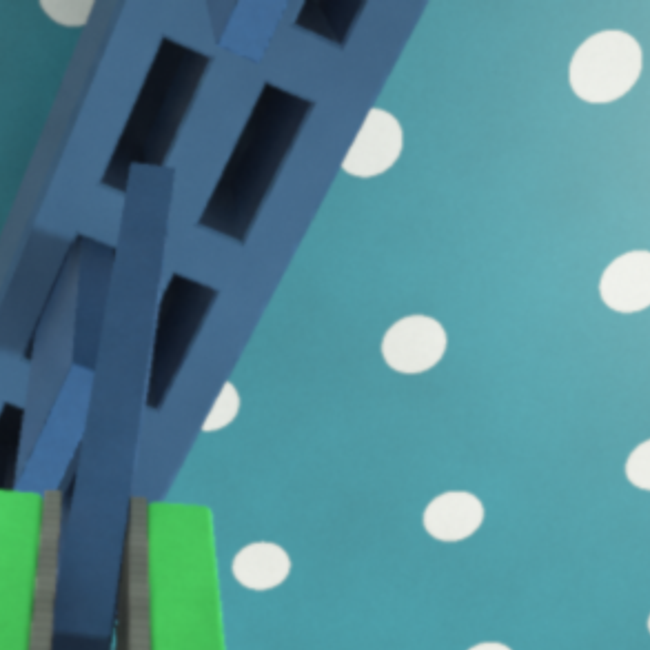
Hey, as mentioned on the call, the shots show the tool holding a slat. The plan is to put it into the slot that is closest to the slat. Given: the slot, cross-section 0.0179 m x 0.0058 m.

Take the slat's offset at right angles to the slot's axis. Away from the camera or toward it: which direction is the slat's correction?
Toward the camera.
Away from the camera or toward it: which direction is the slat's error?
Away from the camera.
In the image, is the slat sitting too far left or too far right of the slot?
Left
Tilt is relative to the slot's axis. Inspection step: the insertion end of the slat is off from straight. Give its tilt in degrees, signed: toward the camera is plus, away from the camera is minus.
17°
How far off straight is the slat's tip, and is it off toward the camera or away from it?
17°, toward the camera
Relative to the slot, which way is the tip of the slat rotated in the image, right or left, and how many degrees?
Right, 7 degrees
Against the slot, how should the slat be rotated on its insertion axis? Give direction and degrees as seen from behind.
Clockwise 19°
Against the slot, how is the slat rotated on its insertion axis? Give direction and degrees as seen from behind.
Anticlockwise 19°
